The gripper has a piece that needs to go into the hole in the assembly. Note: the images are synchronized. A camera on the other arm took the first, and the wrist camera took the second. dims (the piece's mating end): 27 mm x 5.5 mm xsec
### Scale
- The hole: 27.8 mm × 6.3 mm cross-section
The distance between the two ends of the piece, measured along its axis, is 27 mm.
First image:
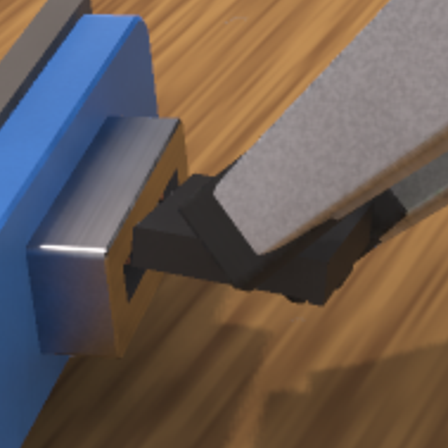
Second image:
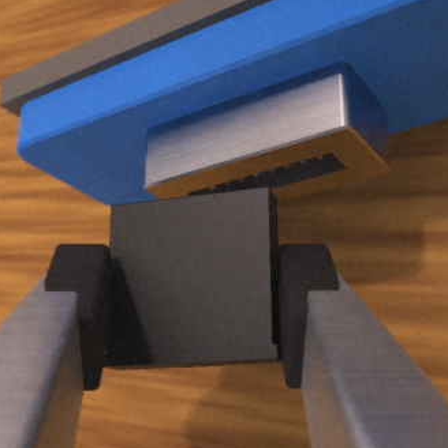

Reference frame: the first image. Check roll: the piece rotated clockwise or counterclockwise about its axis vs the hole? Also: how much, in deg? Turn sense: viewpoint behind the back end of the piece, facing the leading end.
clockwise, 14°

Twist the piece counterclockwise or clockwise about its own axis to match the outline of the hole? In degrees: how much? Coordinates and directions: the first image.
counterclockwise, 14°

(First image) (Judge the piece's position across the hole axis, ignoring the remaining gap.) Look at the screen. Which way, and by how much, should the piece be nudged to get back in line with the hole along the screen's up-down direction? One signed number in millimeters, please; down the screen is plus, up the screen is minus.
+2.3 mm

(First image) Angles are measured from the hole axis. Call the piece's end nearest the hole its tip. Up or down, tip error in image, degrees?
Up 7°

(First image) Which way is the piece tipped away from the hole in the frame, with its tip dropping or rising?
rising

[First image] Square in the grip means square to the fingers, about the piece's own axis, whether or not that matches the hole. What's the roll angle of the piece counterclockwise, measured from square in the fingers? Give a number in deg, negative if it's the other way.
21

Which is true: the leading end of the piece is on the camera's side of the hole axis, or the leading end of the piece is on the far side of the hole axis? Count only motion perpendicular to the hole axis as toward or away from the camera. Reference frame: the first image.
camera's side

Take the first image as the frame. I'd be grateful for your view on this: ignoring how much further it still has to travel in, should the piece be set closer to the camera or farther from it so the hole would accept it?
farther
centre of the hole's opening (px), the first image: [153, 233]
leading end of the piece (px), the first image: [162, 217]
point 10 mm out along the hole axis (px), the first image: [219, 237]
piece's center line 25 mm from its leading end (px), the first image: [337, 249]
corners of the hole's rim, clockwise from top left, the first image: [176, 166], [181, 203], [127, 305], [122, 266]
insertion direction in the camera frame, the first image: [-0.96, -0.01, 0.30]
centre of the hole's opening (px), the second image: [263, 181]
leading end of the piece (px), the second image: [192, 200]
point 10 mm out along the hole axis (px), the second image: [264, 236]
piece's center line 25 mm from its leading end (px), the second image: [192, 353]
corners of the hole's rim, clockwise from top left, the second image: [186, 193], [330, 152], [347, 168], [206, 206]
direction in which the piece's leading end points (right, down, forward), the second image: [-0.01, -0.97, 0.25]
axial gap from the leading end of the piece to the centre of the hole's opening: 4.7 mm
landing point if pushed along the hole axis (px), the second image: [193, 174]
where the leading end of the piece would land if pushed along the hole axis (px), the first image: [129, 215]
